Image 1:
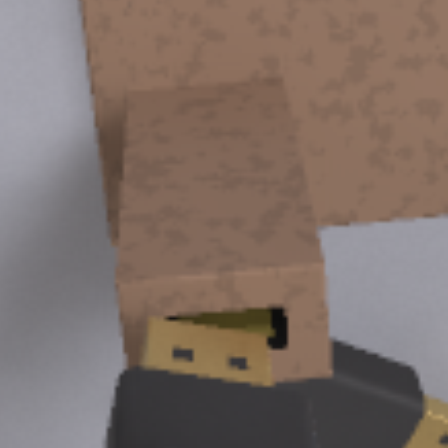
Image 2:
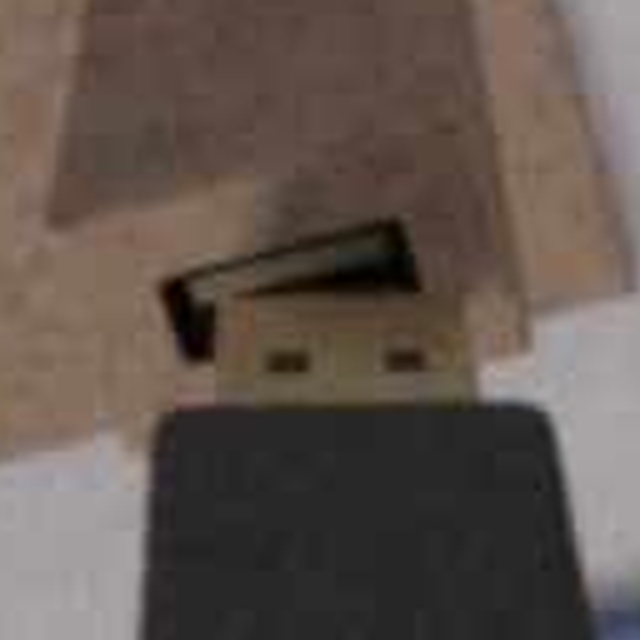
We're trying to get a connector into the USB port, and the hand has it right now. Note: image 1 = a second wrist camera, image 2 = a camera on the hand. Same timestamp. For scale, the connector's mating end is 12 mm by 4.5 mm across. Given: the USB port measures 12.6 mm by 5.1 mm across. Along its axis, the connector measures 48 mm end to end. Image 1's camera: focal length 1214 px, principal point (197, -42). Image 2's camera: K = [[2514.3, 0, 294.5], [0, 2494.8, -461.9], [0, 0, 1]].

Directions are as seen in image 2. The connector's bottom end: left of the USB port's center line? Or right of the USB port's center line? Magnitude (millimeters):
2 mm right
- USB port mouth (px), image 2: (291, 291)
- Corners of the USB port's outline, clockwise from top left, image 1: (161, 316), (285, 305), (289, 348), (166, 359)
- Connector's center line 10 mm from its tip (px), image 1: (206, 407)
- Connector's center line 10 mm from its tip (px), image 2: (351, 463)
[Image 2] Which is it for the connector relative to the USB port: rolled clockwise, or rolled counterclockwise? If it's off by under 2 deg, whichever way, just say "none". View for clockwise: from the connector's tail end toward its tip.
Clockwise
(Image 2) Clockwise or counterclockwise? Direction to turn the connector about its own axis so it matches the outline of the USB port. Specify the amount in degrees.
16.1 deg counterclockwise
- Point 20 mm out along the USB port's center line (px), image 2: (293, 542)
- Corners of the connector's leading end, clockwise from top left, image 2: (216, 294), (468, 290), (467, 371), (218, 376)
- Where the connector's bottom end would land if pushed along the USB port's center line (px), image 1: (203, 325)
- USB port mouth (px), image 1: (225, 332)
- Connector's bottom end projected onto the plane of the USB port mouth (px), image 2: (341, 299)
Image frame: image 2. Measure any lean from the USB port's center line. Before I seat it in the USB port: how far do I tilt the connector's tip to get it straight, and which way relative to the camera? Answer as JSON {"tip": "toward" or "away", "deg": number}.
{"tip": "away", "deg": 2.5}
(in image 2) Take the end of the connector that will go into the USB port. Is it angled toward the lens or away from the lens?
Toward the lens
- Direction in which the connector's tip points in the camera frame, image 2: [-0.02, -0.27, 0.96]
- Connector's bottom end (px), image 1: (203, 344)
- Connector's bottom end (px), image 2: (342, 333)
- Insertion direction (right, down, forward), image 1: [-0.02, -0.32, 0.95]
